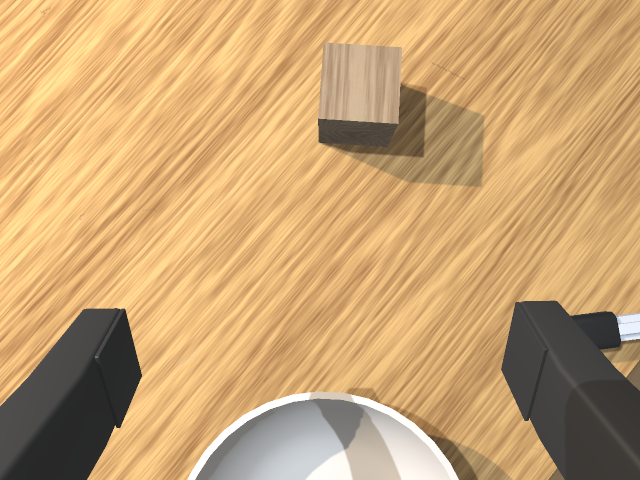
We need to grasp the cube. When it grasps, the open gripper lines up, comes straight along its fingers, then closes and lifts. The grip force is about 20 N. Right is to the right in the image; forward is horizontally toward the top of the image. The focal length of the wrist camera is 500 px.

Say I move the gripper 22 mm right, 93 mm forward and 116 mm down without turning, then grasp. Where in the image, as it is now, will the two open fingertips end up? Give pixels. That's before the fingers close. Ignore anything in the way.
(276, 122) and (455, 119)

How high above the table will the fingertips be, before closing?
21 mm

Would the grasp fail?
No

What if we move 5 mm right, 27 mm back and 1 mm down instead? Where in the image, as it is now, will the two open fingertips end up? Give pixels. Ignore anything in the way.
(151, 466) and (530, 459)

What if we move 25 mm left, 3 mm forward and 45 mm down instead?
(108, 318) and (376, 313)
